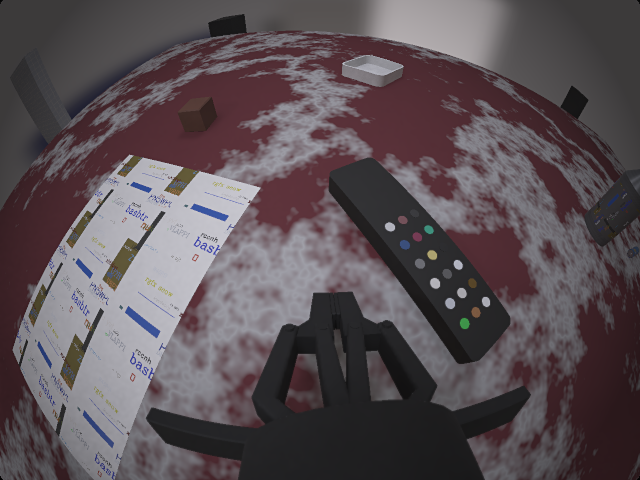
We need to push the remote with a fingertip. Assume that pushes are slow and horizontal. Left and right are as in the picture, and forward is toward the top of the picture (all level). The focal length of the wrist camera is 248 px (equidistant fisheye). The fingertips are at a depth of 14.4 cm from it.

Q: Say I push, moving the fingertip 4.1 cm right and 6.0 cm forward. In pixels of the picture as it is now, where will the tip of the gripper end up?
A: (387, 218)

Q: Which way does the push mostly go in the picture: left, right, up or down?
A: up

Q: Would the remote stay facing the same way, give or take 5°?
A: No
